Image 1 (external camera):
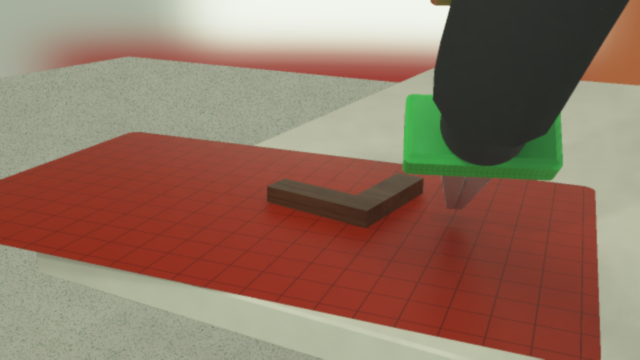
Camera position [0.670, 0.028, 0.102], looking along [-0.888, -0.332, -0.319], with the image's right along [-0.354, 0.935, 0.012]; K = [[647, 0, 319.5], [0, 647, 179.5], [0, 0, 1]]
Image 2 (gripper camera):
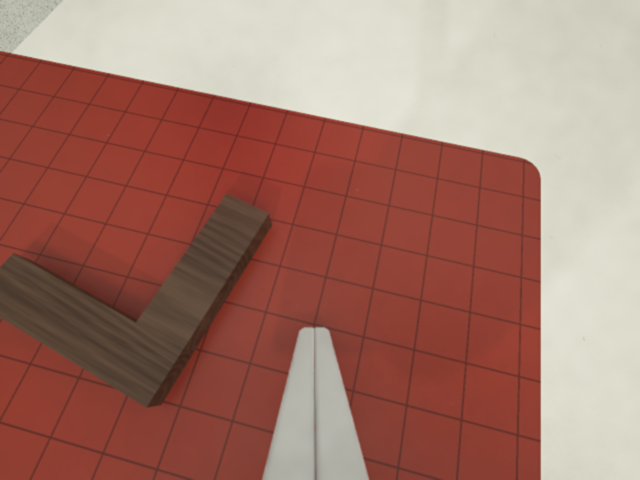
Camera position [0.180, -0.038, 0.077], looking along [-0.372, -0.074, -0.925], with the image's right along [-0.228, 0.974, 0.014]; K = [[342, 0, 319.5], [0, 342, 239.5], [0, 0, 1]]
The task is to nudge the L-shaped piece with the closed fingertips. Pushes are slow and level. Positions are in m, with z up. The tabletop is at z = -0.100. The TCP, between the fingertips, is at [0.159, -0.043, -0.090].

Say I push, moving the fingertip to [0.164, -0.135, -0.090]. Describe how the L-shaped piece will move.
It slides along with almost no turn.

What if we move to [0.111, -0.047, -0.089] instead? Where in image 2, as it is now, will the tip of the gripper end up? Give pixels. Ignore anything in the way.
[328, 237]

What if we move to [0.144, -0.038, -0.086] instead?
[331, 302]
